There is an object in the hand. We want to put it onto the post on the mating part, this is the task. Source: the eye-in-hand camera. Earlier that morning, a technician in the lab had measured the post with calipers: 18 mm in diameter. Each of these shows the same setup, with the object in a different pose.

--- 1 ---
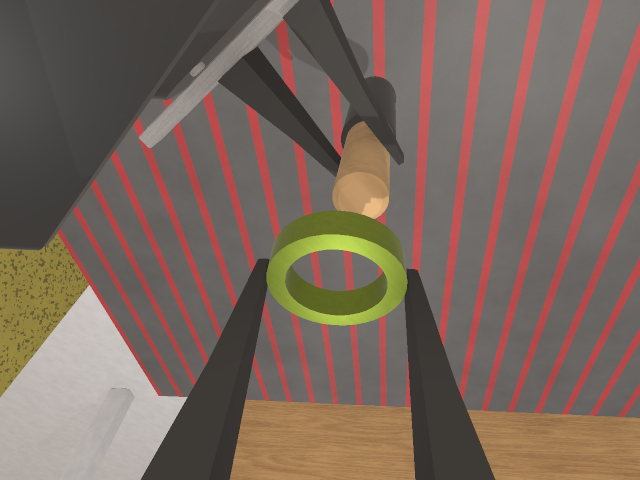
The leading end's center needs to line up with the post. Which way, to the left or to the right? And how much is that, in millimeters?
3.7 mm right
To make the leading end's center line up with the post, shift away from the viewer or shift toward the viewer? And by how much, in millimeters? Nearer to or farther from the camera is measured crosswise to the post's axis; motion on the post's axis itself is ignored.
3.4 mm toward

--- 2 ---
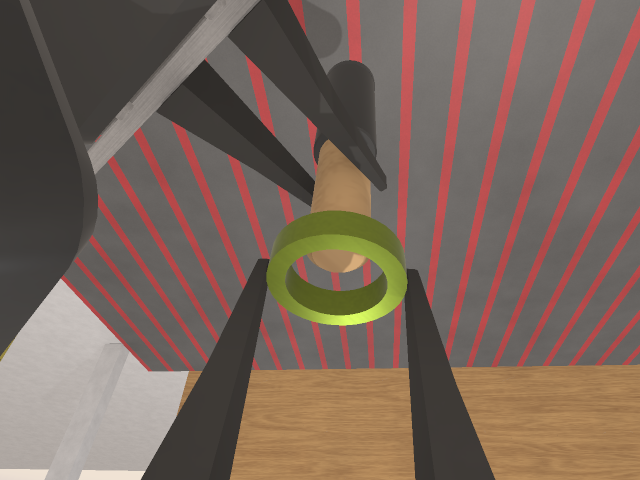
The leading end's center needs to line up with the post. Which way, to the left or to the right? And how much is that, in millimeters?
0.0 mm
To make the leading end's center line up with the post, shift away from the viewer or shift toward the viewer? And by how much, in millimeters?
0.0 mm
